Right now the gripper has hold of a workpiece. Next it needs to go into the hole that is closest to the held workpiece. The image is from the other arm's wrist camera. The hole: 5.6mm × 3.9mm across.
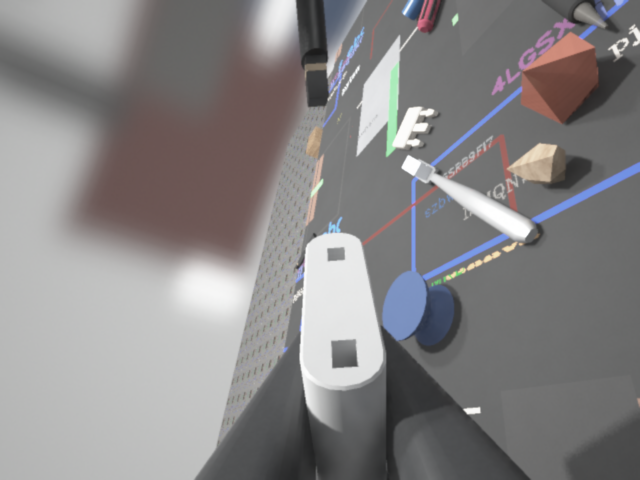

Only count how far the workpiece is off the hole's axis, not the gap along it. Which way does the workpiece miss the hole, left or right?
left
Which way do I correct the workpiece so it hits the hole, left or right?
right
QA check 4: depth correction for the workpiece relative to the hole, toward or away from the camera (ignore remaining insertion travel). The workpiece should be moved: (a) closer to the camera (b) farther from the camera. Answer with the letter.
a
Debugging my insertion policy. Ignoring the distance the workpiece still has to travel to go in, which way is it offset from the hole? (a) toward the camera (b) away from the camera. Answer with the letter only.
b
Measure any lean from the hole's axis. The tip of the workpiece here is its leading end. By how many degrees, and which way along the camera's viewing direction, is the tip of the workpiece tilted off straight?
25° toward the camera
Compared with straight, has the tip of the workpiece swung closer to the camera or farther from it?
closer
